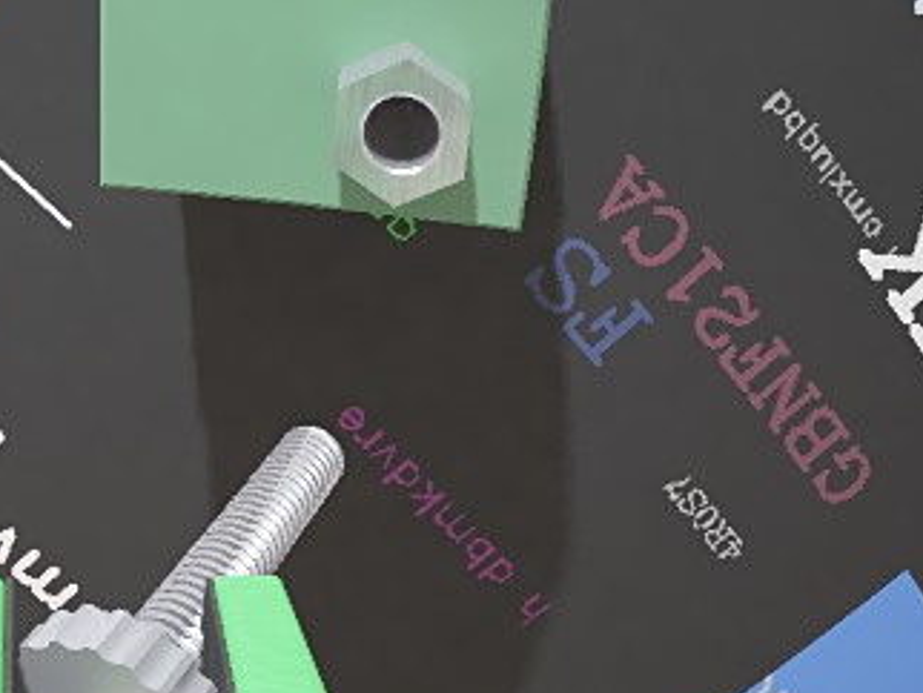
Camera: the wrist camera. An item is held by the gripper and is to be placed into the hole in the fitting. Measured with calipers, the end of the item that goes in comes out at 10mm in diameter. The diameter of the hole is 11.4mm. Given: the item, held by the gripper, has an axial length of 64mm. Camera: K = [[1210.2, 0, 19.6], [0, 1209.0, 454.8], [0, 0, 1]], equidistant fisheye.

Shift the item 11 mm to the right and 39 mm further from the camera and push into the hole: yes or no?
No. That move goes the wrong way. Swing the item's back end 16.7° to the right, pivoting on its tip. Move the item 11 mm to the right and 39 mm nearer to the camera. Then push it straight in.
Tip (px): [312, 455]
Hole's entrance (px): [401, 134]
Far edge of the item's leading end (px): [311, 485]
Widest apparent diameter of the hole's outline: 77 px
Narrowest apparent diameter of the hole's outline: 73 px
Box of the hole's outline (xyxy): [363, 96, 440, 170]
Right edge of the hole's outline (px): [440, 136]
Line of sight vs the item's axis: 34.6°
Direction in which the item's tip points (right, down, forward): [0.53, -0.45, 0.72]
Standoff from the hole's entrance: 28 mm
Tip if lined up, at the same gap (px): [407, 195]
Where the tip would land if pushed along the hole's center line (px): [322, 365]
